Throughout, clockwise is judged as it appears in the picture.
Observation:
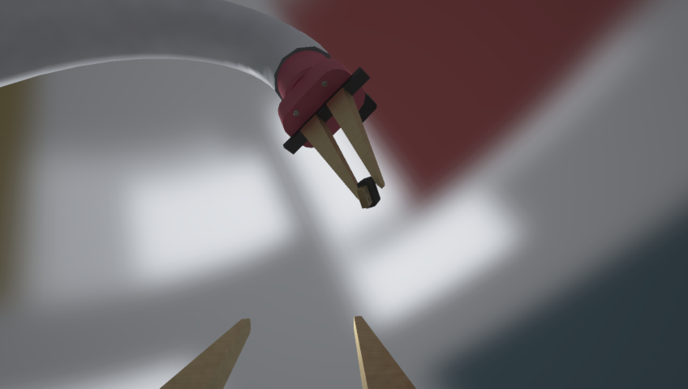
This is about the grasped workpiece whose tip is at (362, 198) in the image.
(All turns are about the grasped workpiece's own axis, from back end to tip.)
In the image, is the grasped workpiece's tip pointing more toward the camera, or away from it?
toward
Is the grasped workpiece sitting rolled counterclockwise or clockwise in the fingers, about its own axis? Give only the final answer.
clockwise
